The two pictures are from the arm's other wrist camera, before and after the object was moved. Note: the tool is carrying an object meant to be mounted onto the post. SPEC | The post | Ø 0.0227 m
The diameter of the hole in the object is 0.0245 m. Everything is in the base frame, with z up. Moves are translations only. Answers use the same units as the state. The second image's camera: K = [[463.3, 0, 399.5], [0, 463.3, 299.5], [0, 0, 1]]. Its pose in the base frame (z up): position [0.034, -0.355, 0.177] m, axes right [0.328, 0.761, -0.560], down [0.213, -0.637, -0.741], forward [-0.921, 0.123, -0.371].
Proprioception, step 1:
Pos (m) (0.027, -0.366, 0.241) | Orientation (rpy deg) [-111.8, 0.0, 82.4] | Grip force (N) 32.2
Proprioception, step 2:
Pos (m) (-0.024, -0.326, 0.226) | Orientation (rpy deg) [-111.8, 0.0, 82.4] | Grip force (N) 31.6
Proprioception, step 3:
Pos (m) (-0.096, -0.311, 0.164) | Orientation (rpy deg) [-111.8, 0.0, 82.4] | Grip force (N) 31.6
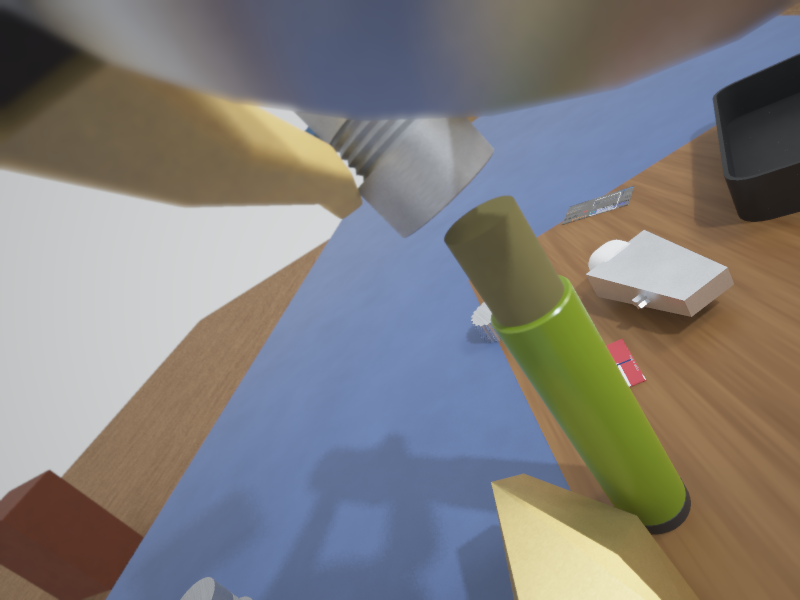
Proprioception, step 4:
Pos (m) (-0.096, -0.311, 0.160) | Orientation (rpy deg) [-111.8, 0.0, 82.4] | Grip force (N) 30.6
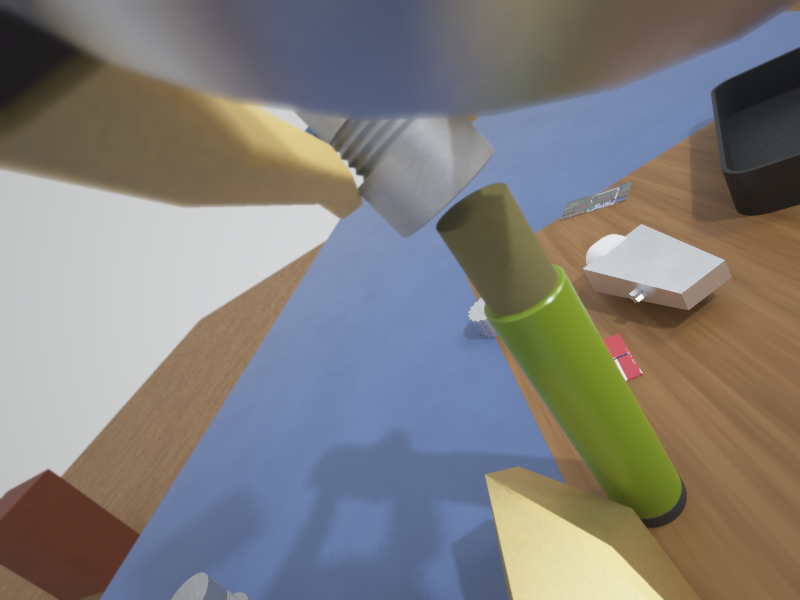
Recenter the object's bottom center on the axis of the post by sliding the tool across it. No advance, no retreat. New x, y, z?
(-0.095, -0.308, 0.160)

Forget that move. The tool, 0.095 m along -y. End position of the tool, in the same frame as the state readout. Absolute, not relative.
(-0.096, -0.406, 0.160)
